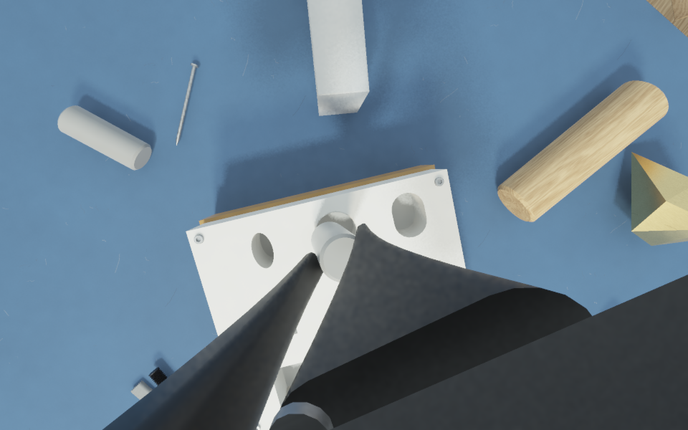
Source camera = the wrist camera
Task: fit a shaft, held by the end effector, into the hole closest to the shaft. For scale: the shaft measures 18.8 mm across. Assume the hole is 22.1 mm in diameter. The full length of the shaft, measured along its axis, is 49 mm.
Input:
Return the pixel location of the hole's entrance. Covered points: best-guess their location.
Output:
x=336, y=232
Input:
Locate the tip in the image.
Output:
x=329, y=239
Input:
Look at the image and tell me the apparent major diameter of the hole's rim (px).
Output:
41 px
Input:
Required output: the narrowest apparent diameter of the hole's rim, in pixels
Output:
40 px
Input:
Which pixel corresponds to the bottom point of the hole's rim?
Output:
x=336, y=253
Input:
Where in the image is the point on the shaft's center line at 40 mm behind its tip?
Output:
x=341, y=254
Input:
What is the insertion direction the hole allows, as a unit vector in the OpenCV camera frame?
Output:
[-0.06, -0.13, 0.99]
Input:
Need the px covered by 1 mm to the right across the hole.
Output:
1.9
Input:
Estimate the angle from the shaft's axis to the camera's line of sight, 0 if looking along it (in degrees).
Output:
11°
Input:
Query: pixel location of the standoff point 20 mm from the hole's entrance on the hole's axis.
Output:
x=337, y=240
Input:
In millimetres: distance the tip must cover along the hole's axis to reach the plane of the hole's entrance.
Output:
Can't tell exactly from nearly end-on: probably 1 to 21 mm. A side view would help.
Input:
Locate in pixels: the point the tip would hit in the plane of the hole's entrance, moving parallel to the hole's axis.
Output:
x=329, y=237
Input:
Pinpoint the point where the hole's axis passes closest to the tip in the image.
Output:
x=336, y=235
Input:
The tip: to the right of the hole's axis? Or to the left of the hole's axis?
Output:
Left
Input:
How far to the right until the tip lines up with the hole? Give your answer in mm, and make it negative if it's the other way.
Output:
3.9
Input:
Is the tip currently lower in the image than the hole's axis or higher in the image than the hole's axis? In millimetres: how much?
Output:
Lower, 2.2 mm
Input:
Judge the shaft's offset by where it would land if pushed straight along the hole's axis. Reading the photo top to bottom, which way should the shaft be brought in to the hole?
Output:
Toward the top
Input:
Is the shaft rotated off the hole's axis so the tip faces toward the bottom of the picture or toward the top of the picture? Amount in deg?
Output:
Down, 3°
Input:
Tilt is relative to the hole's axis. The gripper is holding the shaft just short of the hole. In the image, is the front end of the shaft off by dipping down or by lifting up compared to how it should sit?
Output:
down
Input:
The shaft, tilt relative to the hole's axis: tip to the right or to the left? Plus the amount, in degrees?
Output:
Left, 6°
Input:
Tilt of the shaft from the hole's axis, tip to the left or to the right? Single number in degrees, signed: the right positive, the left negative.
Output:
-6
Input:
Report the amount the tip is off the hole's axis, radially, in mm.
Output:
4.5 mm
